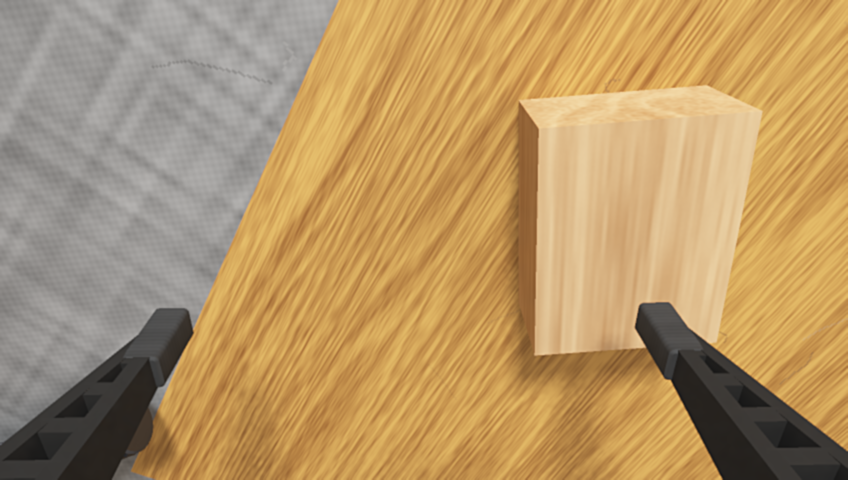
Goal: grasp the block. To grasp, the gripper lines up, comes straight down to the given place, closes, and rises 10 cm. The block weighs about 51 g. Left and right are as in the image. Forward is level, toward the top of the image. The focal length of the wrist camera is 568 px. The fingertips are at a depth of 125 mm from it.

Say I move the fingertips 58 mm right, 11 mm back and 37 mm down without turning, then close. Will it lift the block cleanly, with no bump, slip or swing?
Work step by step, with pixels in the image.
Open fingertips: [447, 277] and [783, 273]
Their height above the table: 10 mm
Way in: clear.
The fingers overlap it by 17 mm from their tips.
Width at the pads: 50 mm
Once gripped, the pads press on it about 5° from head-on.
Weight: about 51 g
Center of mass: [618, 223], 19 mm horizontally from the middle of where it's gripped
The pads can hold that.
Answer: Yes

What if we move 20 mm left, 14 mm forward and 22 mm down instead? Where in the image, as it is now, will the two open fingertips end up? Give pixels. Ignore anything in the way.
[130, 223] and [534, 219]

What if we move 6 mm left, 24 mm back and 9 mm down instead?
[198, 378] and [586, 373]

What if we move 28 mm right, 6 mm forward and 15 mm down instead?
[329, 260] and [735, 256]

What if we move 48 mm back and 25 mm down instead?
[251, 406] and [579, 401]

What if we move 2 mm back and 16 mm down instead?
[216, 290] and [611, 285]
